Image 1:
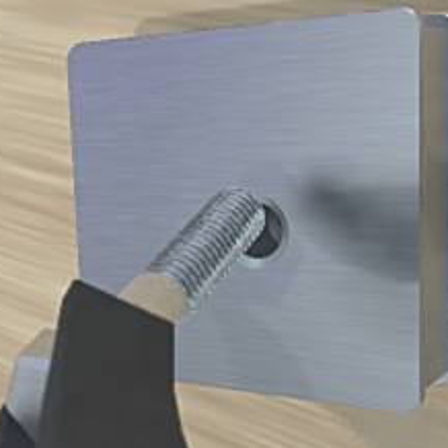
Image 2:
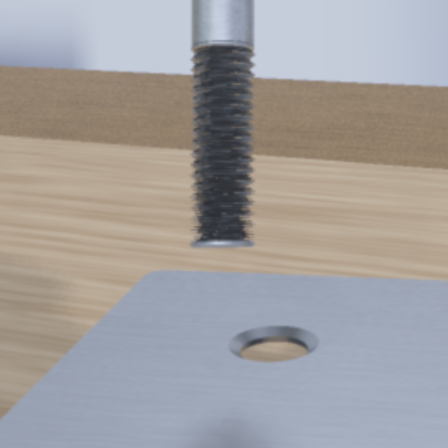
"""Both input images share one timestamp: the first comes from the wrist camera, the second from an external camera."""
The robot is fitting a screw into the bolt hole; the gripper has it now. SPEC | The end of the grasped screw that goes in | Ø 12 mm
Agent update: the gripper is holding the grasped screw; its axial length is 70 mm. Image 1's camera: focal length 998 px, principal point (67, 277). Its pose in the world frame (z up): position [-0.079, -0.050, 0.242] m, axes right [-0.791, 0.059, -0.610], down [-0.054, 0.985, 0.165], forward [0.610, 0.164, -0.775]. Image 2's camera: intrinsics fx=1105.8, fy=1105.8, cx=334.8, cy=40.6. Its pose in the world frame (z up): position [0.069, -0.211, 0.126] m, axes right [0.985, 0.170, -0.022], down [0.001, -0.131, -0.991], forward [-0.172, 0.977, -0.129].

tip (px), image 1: (238, 212)
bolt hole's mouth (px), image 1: (253, 231)
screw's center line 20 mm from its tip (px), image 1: (196, 259)
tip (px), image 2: (222, 246)
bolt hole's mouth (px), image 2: (273, 343)
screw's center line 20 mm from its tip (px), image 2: (222, 134)
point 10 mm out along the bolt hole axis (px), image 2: (272, 290)
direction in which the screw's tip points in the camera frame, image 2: [0.02, 0.98, -0.21]
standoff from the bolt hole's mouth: 20 mm
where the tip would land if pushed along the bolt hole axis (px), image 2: (226, 355)
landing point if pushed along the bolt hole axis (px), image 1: (283, 201)
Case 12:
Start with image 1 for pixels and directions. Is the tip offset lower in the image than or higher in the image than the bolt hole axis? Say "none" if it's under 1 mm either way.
higher
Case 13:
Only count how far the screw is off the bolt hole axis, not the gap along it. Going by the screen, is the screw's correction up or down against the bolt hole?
The correction is down on the screen.
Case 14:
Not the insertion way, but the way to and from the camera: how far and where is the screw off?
9 mm too close to the camera
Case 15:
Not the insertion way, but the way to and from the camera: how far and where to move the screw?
9 mm farther from the camera
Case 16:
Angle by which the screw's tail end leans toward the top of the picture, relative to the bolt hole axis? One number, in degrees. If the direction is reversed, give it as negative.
-19
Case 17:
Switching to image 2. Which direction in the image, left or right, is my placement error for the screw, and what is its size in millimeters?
Left, 9 mm
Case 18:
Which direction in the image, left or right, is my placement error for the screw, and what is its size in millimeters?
Left, 9 mm
